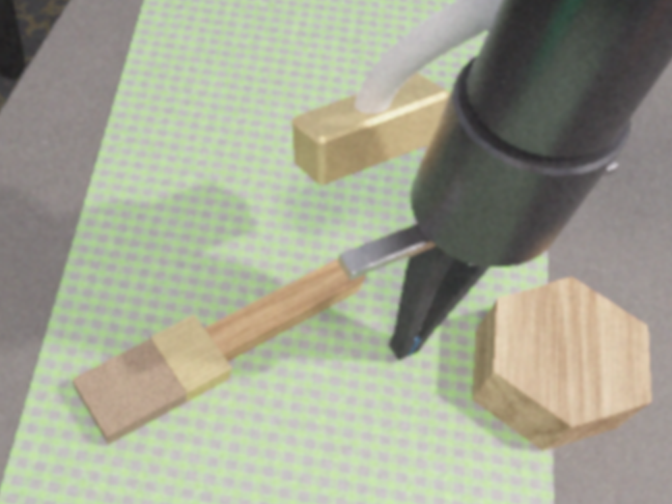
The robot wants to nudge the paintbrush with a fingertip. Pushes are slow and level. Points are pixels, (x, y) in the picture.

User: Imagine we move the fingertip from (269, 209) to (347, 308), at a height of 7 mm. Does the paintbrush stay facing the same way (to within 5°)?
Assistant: No.
